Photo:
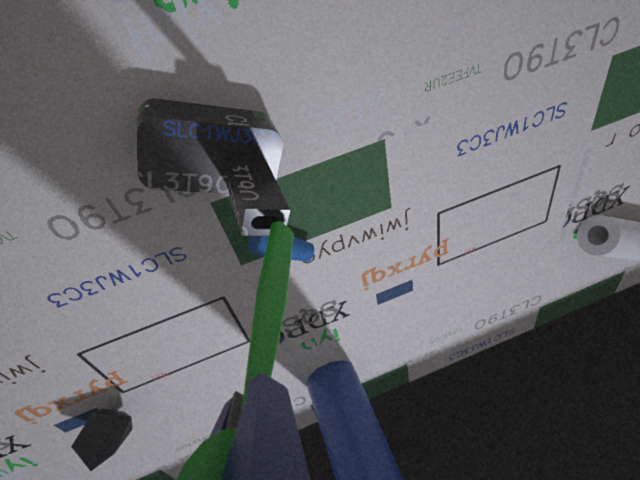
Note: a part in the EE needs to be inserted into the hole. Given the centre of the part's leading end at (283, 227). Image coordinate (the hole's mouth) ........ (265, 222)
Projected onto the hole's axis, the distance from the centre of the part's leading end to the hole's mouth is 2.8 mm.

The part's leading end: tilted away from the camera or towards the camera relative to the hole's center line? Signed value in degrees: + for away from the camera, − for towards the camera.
15
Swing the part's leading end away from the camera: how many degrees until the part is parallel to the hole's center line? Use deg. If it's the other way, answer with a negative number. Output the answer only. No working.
-15
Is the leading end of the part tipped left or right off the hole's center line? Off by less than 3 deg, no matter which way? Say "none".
Right
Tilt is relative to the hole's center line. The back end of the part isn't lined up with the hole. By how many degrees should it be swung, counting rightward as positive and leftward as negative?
+15°
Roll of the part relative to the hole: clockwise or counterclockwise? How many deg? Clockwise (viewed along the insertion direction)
Clockwise, 28 deg
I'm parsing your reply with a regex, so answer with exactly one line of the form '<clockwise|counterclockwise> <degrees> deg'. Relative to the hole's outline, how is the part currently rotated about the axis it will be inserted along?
clockwise 28 deg
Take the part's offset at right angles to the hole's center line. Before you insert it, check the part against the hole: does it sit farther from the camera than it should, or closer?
Farther
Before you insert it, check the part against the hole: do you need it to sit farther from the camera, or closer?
Closer
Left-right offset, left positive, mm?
-6 mm
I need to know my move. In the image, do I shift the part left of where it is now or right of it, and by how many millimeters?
Left of it, 6 mm
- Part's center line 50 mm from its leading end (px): (272, 293)
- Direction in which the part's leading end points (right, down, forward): [0.00, -0.49, 0.87]
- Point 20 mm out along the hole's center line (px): (276, 250)
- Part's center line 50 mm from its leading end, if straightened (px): (318, 308)
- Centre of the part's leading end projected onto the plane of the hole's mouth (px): (281, 223)
